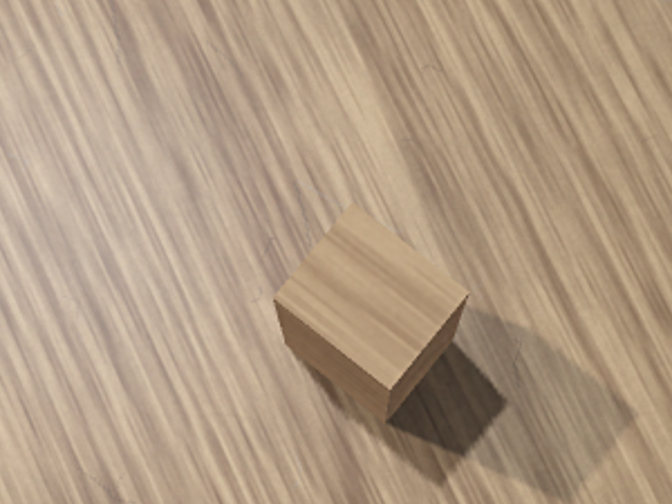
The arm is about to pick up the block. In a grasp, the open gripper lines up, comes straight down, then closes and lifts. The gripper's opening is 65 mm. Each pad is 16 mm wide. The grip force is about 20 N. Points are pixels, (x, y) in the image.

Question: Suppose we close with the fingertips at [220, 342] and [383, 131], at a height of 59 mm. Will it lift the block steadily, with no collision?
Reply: No.
